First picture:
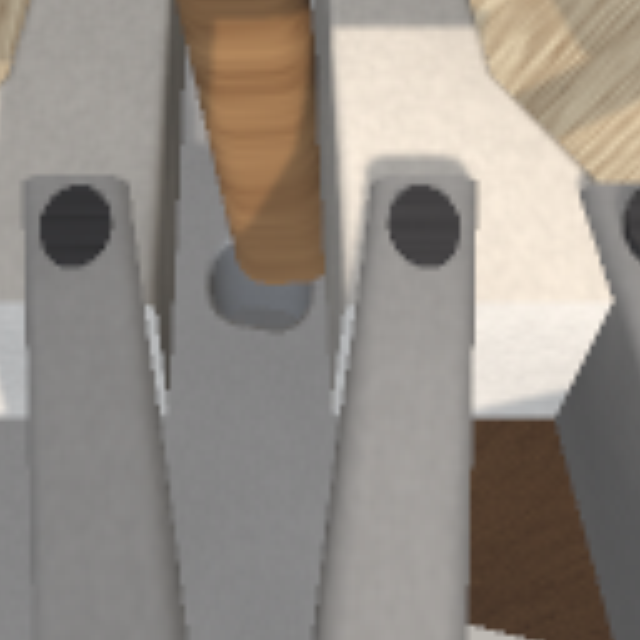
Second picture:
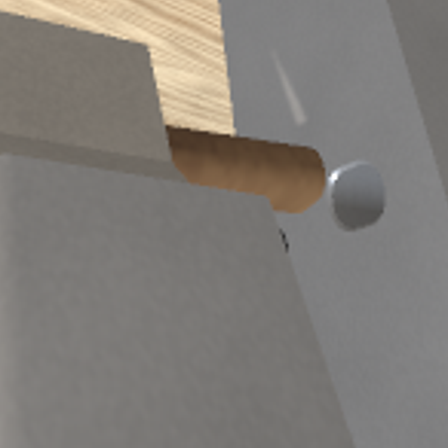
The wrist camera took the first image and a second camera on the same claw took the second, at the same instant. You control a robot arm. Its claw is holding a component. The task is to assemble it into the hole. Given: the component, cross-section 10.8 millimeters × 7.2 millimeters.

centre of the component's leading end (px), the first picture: (285, 243)
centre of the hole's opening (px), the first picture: (260, 281)
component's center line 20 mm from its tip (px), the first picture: (270, 155)
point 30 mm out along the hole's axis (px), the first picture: (252, 160)
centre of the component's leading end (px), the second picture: (302, 180)
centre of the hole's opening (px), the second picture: (354, 195)
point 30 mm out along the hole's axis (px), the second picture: (178, 167)
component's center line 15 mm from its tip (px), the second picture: (207, 166)
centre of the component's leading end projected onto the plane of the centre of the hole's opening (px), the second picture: (368, 191)
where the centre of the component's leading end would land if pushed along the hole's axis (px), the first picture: (286, 286)

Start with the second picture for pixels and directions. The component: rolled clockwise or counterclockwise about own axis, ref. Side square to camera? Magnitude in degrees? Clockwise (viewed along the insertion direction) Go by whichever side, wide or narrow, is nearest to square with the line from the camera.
26.7° counterclockwise

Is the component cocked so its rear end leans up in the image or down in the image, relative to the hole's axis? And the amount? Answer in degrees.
1.0° down

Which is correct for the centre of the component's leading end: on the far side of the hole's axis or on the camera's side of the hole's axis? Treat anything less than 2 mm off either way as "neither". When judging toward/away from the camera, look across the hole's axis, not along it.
camera's side

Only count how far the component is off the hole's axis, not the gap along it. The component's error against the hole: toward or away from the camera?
Toward

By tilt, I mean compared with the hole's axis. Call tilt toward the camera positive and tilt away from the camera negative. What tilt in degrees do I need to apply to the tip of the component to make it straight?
-3.3°

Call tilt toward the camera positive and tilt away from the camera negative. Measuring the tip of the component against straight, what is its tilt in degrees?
+3.3°

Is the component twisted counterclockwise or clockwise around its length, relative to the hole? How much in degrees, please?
7.9° counterclockwise

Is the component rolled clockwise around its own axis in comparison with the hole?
no

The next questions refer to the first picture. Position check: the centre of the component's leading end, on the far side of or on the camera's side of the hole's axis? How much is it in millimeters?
0.6 mm to the camera's side
